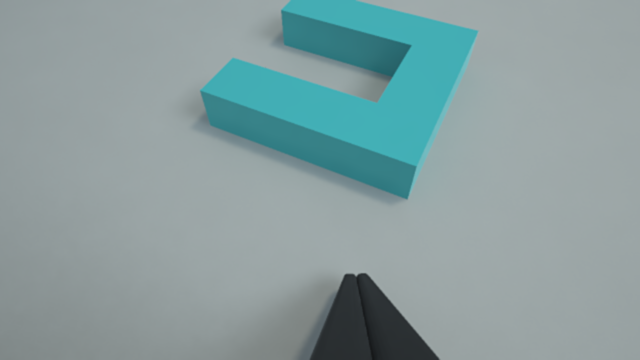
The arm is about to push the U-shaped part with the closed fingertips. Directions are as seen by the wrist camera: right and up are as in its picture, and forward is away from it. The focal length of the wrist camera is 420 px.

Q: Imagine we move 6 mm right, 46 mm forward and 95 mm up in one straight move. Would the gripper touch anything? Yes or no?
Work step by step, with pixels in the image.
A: Path of the gripper's tip: (355, 284) to (361, 8)
Height above the table: 6 mm to 28 mm
After 40 mm, a finger hits the U-shaped part at (365, 148).
Answer: Yes
